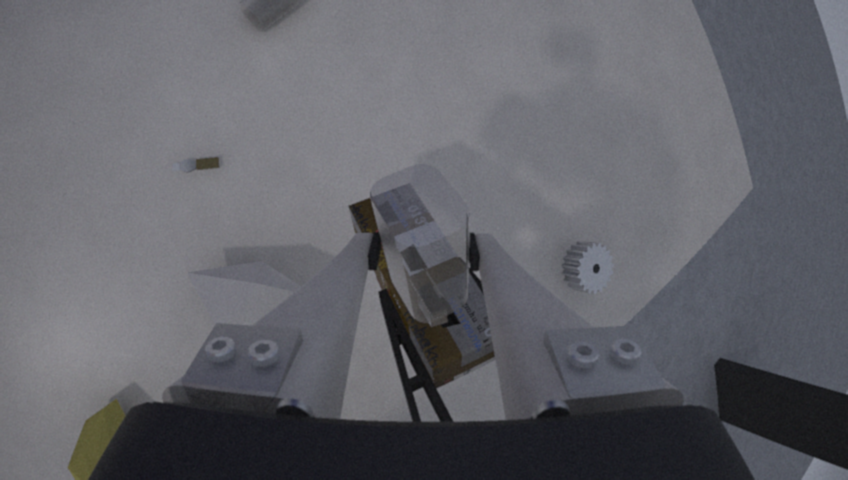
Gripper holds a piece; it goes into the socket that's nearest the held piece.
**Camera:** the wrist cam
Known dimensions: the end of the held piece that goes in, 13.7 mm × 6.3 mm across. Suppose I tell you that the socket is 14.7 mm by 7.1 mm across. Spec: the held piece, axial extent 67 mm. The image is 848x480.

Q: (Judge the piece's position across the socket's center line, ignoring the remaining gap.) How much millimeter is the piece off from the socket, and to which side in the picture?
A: 5.0 mm to the left
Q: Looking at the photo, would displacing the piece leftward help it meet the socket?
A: No
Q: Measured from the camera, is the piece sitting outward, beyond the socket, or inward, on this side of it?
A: Inward
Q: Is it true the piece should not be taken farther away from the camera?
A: No
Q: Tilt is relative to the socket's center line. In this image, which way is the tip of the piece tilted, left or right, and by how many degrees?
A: Right, 2 degrees
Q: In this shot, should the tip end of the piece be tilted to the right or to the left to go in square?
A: It should be tilted to the left.
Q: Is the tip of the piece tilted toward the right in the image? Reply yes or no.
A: yes
